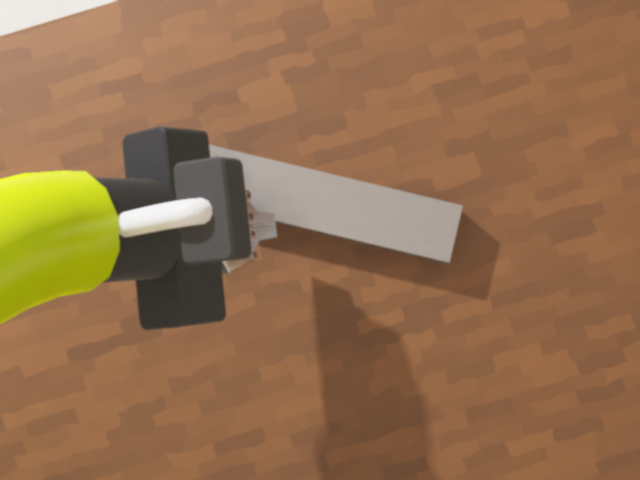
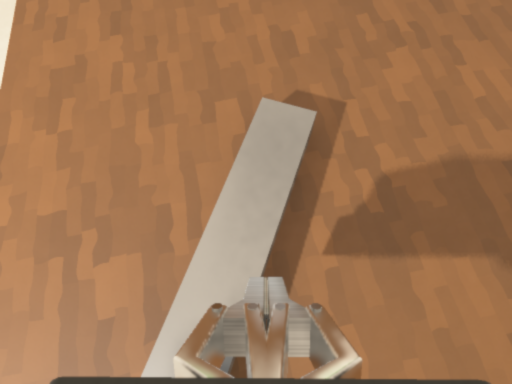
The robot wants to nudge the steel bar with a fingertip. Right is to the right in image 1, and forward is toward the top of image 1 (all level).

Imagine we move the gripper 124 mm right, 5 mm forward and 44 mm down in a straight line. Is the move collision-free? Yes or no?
No
